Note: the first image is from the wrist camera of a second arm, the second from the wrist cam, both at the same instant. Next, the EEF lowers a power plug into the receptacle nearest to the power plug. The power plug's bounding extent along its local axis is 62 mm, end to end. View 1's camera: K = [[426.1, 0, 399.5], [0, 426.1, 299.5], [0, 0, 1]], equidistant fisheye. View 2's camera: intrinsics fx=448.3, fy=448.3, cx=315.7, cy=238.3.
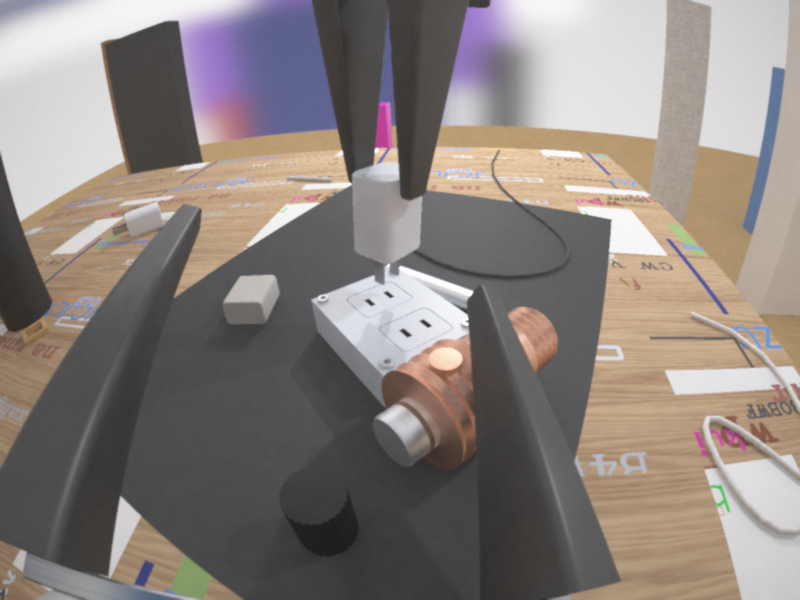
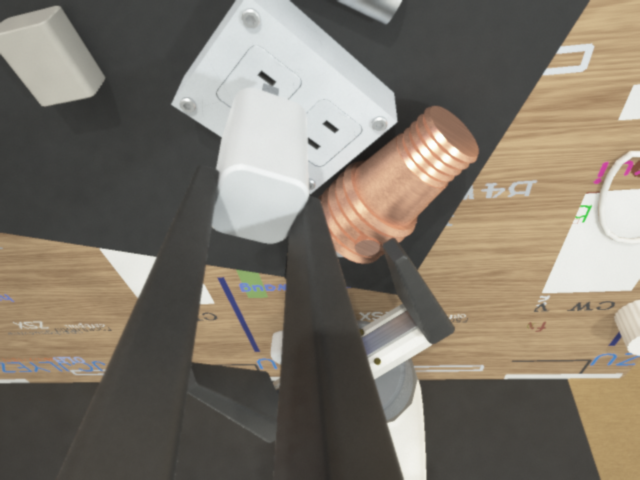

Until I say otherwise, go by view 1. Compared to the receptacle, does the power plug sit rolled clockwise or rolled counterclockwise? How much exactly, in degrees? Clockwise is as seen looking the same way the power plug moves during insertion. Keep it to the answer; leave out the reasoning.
counterclockwise, 18°

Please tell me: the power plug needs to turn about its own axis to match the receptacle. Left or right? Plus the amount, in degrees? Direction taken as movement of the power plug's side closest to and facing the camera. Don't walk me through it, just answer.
left, 18°

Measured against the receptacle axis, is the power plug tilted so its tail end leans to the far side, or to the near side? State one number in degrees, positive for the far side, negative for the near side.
-1

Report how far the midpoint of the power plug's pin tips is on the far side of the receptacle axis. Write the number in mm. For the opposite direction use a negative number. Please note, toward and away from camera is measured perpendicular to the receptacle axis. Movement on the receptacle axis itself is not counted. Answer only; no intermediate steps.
+0.6

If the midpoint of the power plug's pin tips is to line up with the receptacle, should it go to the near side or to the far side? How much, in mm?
near side, 0.6 mm

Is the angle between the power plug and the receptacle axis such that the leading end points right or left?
left

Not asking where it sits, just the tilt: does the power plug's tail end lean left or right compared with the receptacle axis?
right
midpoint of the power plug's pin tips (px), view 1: (387, 278)
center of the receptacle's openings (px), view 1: (379, 298)
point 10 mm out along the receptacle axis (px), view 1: (377, 283)
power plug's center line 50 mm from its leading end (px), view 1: (387, 193)
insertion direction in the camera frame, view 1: [0.06, 0.83, 0.55]
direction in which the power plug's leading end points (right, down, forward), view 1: [-0.02, 0.83, 0.56]
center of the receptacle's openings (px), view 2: (258, 88)
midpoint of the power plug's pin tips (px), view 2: (265, 100)
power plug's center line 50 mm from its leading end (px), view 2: (258, 184)
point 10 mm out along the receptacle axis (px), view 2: (255, 102)
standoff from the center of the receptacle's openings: 12.2 mm
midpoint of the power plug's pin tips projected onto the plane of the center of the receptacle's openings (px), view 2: (269, 83)
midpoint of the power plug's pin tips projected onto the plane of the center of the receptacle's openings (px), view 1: (388, 297)

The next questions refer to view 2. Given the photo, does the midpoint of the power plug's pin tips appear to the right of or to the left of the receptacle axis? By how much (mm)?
right, 4.0 mm
